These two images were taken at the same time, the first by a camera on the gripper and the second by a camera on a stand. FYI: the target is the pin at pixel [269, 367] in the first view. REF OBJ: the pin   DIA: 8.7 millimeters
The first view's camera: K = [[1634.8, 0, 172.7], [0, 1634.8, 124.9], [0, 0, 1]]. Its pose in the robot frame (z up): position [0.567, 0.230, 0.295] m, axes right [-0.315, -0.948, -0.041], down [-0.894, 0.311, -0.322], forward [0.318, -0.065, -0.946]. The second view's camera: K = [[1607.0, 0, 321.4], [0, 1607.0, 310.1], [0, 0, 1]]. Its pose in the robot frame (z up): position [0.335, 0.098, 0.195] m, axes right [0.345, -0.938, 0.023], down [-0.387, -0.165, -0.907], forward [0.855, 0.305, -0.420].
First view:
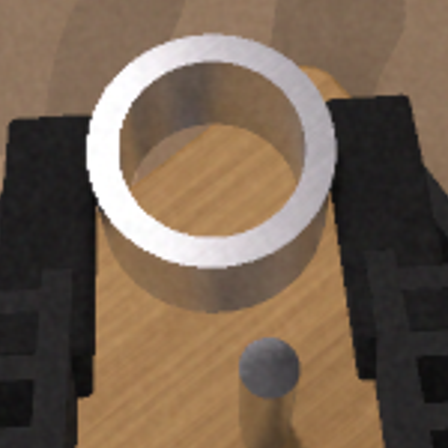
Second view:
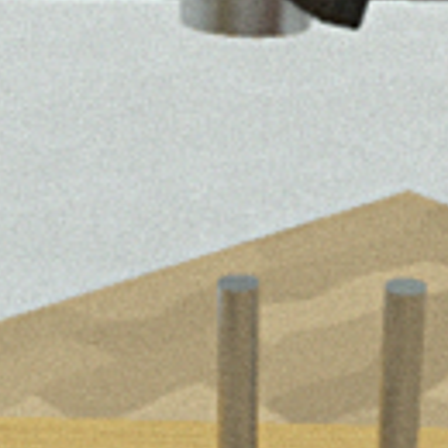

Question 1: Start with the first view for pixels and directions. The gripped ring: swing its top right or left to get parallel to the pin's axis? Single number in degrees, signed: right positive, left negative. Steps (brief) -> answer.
Lower end at x=213, y=203
10 mm back along its center line: x=212, y=174
If it were straight, that would be at x=212, y=178
The difference has a component of 0.5 px right
At about 9.15 px/mm, that's 0.5 / 9.15 = 0.1 mm
Its top leans asin(0.1 / 10) = 1° that way, so its lower end points left
Final answer: -1

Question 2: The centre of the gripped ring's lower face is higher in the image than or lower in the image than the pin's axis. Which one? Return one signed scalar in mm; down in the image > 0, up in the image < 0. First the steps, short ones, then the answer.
Lower end at x=213, y=203, pin at x=269, y=367
Gap along the axis ≈ 49.5 mm
Pushed straight on, it lands at x=219, y=299
Its miss has a component of 69.1 px up in the image
Scale that way ≈ 6.92 px/mm
Offset = 69.1 / 6.92 = 10.0 mm
Final answer: -10.0

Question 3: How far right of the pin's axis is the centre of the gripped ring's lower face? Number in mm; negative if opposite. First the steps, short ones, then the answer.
Lower end at x=213, y=203, pin at x=269, y=367
Gap along the axis ≈ 49.5 mm
Pushed straight on, it lands at x=219, y=299
Its miss has a component of 48.8 px left
Scale that way ≈ 7.02 px/mm
Offset = 48.8 / 7.02 = 7.0 mm
Final answer: -7.0

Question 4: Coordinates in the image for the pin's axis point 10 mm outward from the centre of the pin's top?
x=270, y=354

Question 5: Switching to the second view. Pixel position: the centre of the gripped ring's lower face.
x=245, y=22

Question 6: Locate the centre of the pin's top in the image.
x=238, y=282

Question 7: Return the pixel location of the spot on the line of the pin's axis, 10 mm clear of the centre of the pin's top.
x=238, y=235

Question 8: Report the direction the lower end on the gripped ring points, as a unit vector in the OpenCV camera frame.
[-0.05, 0.92, 0.39]

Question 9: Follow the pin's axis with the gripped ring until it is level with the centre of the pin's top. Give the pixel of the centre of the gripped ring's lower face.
x=244, y=258

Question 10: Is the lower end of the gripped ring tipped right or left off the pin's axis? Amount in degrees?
Left, 2°
